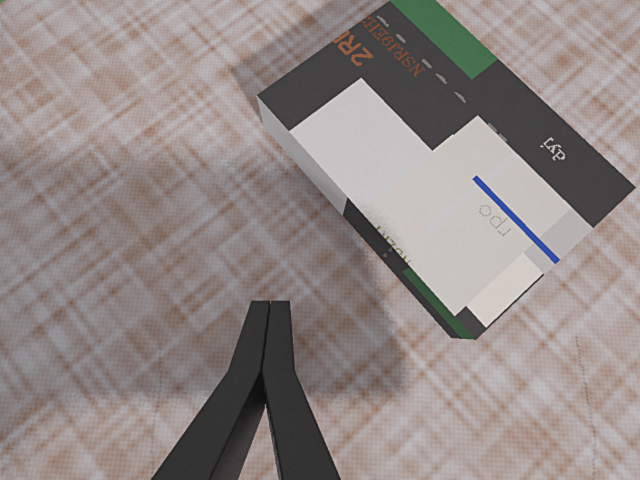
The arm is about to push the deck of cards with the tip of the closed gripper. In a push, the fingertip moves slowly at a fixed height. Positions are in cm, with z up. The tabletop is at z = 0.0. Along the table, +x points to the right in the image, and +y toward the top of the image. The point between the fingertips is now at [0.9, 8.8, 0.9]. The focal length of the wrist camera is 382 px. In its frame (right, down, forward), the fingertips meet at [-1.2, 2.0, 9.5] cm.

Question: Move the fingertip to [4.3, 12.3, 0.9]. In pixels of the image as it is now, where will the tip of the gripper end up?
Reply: [400, 189]

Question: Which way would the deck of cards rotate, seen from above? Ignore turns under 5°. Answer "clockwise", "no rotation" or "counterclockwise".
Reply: no rotation
